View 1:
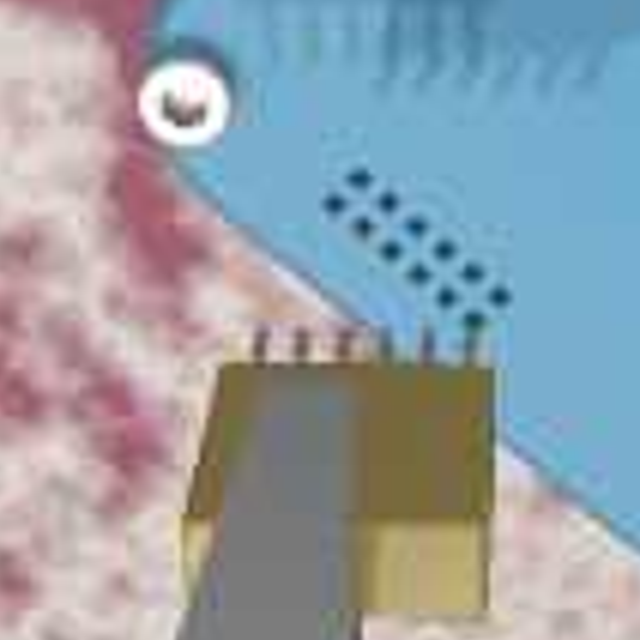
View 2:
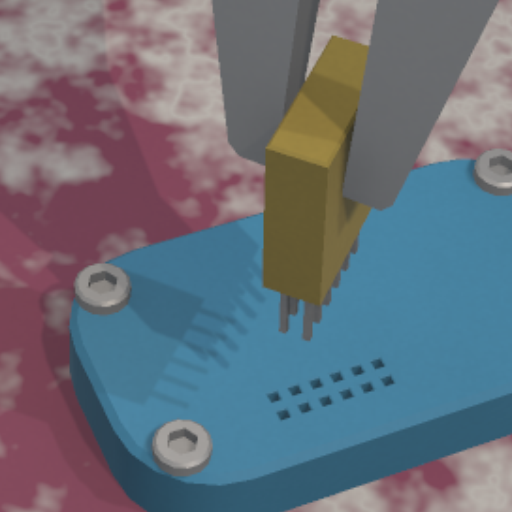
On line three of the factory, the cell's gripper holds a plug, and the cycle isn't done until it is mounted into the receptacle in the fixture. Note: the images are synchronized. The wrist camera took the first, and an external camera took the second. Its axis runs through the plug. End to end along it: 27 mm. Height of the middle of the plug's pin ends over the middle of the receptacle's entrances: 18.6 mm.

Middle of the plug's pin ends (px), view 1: (367, 352)
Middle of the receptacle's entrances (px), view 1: (417, 251)
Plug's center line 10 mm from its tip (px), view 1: (356, 425)
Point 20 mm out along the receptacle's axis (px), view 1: (406, 395)
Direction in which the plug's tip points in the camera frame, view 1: [0.02, -0.50, 0.86]
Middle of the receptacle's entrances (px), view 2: (331, 388)
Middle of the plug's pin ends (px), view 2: (319, 289)
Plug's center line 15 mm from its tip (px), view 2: (325, 189)
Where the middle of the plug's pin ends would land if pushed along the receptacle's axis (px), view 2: (304, 397)
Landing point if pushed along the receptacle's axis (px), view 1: (381, 221)
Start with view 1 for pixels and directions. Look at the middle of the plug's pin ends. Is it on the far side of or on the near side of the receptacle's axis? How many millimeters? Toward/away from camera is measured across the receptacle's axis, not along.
Near side, 2 mm
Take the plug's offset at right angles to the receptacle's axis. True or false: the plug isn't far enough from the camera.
True
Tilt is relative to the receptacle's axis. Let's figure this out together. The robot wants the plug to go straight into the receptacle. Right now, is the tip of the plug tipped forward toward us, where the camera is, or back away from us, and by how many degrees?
Back away from us, 2.6 degrees.
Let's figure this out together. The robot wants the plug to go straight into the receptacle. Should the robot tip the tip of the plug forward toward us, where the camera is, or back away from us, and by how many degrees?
Forward toward us, 2.6 degrees.
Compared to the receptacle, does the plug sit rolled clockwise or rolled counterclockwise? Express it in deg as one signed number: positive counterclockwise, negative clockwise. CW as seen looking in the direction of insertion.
43.1
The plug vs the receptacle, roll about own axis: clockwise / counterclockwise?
Counterclockwise
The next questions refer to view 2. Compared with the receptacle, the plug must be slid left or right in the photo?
Right
